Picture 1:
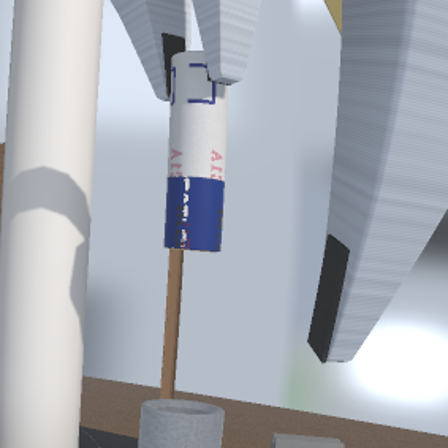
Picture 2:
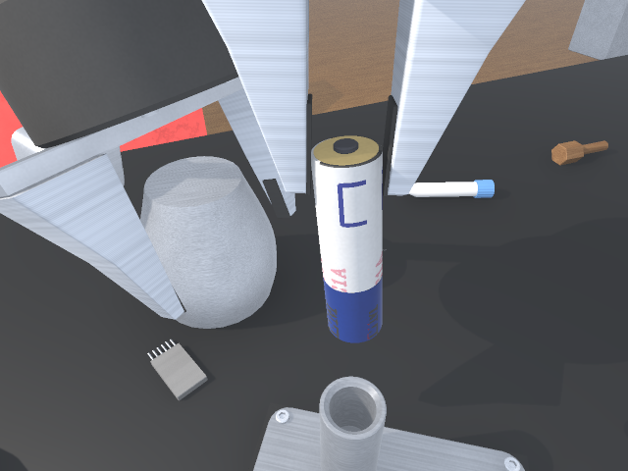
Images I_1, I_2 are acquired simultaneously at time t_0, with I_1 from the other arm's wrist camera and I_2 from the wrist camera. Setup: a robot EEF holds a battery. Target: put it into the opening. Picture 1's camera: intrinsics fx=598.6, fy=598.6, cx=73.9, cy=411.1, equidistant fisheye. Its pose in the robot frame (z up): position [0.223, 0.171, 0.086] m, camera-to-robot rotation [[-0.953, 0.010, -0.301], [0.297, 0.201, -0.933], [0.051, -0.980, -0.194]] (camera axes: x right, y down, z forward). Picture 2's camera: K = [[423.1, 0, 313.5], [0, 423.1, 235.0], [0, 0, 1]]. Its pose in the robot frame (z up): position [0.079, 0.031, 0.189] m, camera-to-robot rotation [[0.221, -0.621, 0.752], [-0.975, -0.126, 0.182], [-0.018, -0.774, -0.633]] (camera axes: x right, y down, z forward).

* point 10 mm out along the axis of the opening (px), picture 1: x=186, y=368
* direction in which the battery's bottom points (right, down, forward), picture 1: [-0.04, 0.96, 0.28]
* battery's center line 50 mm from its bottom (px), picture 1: x=200, y=58
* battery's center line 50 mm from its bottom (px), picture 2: x=345, y=149
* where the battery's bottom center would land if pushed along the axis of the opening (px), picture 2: x=349, y=401
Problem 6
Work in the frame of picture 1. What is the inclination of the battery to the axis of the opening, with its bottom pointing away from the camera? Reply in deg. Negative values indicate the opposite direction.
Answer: 5.3
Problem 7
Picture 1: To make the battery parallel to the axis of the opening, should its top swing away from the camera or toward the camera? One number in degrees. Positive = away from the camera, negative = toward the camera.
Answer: 5.3
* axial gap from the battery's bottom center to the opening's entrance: 40 mm
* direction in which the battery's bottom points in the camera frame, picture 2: [0.09, 0.80, 0.59]
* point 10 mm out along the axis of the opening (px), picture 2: x=354, y=388
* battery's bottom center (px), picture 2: x=354, y=322
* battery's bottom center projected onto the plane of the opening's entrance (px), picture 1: x=181, y=407
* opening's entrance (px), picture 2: x=352, y=405
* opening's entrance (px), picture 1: x=183, y=406
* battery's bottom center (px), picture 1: x=192, y=250
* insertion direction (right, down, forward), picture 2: [0.02, 0.77, 0.63]
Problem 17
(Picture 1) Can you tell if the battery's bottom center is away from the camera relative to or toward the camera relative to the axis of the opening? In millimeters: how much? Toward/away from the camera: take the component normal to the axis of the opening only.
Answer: toward, 2 mm
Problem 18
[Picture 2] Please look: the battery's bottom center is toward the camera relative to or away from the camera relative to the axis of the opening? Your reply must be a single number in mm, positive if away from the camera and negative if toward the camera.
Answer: 1
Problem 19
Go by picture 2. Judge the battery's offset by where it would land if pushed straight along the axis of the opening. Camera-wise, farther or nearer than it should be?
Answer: Farther
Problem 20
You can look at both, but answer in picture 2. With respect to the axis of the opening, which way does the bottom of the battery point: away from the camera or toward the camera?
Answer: toward
